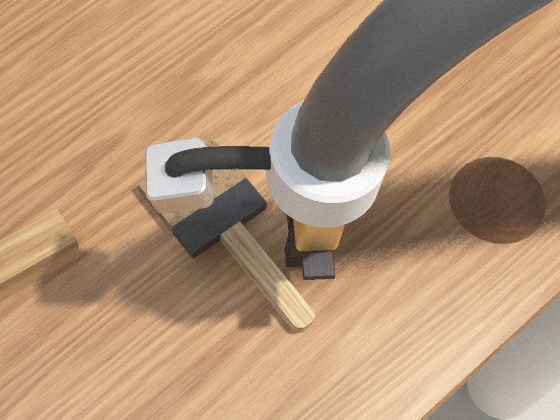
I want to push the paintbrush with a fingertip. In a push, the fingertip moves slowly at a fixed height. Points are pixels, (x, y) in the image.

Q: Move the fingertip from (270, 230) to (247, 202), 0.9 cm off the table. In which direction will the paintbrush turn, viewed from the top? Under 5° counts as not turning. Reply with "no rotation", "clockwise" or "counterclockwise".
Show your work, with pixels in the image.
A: In the image, it goes mostly up.
The center of mass is at (222, 221).
The push's line passes right of the center of mass.
Pushing up, right of the center of mass, turns it counterclockwise.
Answer: counterclockwise
